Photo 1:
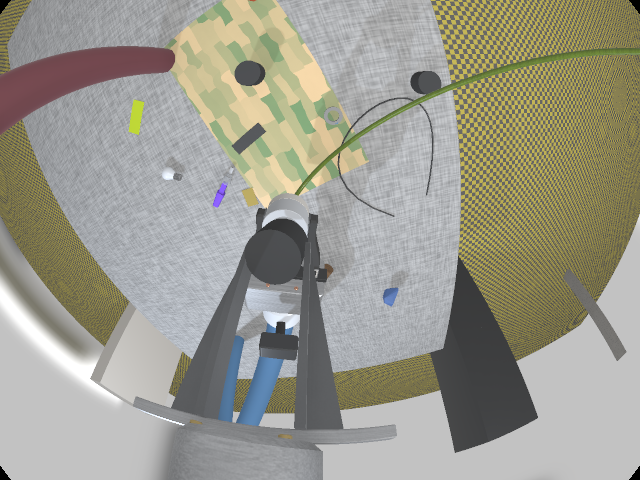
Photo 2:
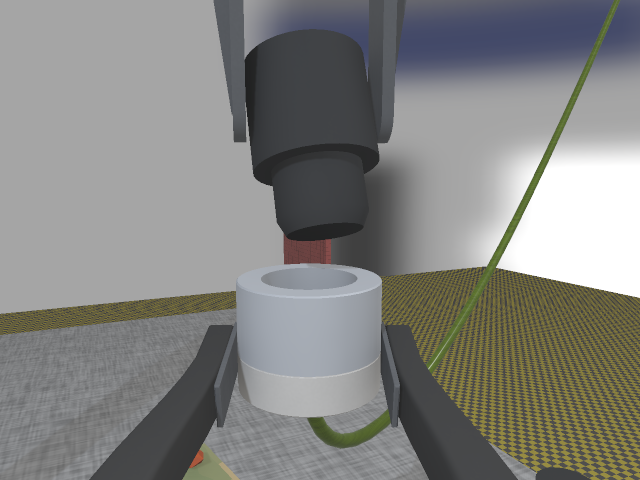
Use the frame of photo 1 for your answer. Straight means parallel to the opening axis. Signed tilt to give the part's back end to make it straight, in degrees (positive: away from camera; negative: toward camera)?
+19°
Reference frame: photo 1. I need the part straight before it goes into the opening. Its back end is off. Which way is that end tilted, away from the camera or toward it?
Toward the camera.
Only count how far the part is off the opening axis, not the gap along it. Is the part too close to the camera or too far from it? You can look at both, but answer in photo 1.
Too close
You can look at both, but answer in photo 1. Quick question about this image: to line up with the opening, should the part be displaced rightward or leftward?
It should be displaced leftward.
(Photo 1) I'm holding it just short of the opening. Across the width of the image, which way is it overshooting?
To the right.
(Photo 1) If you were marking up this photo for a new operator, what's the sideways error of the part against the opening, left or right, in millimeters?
Right, 4.2 mm
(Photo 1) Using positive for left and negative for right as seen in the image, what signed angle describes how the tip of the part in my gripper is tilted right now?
-9°
